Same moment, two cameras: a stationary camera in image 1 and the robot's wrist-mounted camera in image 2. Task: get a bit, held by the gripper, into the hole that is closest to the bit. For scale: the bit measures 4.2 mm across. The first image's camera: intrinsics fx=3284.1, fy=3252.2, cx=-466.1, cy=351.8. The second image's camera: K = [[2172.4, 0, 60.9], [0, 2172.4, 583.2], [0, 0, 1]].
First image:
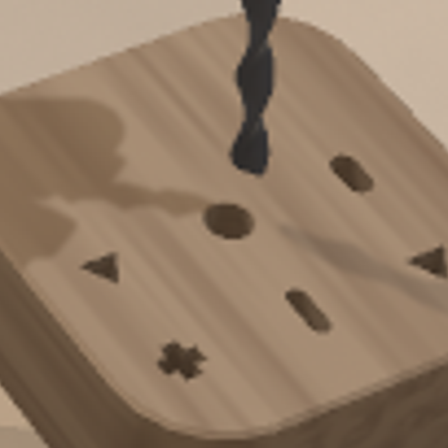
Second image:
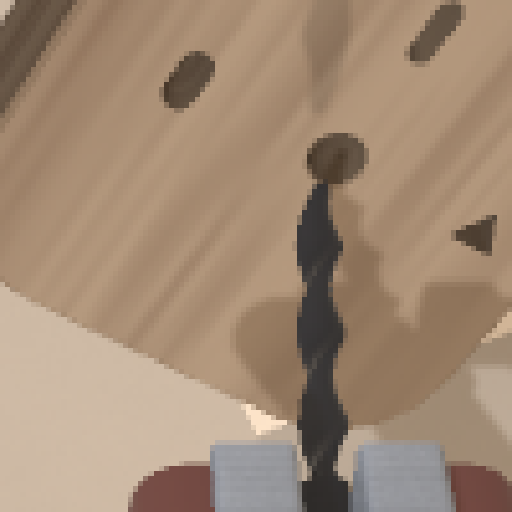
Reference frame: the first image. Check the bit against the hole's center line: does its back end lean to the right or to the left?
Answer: left

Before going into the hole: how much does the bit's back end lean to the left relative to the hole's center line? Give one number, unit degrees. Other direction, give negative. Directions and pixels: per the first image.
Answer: 8

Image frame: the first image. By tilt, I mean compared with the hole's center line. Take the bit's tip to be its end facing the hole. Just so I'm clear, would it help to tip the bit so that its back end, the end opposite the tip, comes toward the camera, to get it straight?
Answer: Yes

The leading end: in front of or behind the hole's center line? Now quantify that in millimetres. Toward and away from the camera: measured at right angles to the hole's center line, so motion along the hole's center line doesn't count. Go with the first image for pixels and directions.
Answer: behind, 2 mm

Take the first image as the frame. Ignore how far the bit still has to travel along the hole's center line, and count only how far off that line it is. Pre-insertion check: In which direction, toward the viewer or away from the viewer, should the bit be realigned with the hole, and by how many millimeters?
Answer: Toward the viewer, 2 mm
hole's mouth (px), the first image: (229, 220)
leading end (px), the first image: (248, 167)
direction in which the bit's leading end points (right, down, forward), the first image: [0.09, 0.75, 0.66]
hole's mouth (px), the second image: (337, 160)
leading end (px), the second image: (318, 199)
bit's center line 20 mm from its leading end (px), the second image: (322, 359)
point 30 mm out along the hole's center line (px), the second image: (371, 357)
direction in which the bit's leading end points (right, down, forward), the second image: [0.06, -0.79, 0.62]
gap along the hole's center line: 6 mm
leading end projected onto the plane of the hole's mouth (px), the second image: (312, 160)
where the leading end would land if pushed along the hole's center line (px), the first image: (238, 207)
